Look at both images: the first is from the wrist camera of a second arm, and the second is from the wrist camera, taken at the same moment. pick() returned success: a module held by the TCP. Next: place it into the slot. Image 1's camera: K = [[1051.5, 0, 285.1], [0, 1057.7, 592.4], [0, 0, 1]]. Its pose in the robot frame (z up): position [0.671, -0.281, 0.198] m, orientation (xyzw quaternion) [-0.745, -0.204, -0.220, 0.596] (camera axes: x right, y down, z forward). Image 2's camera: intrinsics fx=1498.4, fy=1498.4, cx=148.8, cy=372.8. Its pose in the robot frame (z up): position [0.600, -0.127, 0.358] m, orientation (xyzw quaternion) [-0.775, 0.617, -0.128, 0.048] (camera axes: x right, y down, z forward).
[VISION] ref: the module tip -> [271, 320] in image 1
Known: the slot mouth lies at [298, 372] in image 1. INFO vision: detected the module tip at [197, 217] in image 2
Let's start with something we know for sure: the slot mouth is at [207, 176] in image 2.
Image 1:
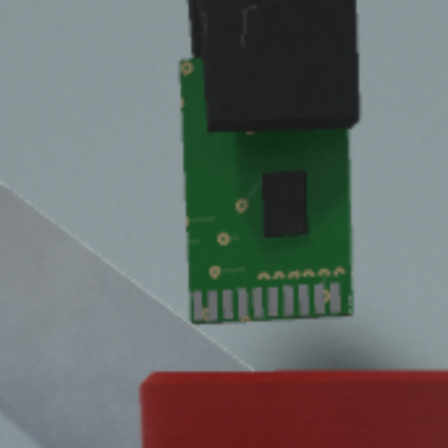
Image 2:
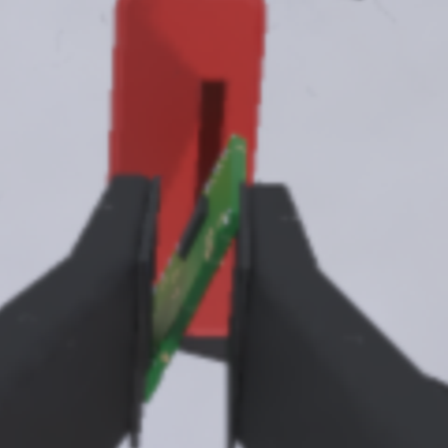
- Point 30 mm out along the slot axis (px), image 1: [295, 123]
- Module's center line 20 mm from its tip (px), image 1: [265, 154]
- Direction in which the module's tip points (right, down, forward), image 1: [0.03, 0.99, 0.16]
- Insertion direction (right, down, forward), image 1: [0.01, 0.99, 0.16]
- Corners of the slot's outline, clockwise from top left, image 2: [201, 80], [226, 82], [213, 268], [189, 266]
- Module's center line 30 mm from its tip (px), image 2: [189, 302]
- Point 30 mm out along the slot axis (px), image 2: [204, 246]
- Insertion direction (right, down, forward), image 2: [0.05, -0.35, 0.93]
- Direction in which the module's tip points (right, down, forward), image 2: [0.06, -0.37, 0.93]
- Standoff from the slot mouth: 0.0065 m
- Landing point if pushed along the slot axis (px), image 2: [198, 203]
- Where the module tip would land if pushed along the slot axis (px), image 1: [271, 372]

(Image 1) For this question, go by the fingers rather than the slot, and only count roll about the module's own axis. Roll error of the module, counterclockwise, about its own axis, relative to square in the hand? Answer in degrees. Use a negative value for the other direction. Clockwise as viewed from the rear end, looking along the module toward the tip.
-22

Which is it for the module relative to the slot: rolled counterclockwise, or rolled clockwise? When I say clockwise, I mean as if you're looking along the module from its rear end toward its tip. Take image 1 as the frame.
Clockwise

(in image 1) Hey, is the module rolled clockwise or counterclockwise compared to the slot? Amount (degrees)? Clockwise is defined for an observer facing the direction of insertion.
Clockwise, 22 degrees

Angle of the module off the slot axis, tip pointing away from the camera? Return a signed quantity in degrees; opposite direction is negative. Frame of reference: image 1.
0

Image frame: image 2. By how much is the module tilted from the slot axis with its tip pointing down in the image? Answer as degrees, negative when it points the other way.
-1
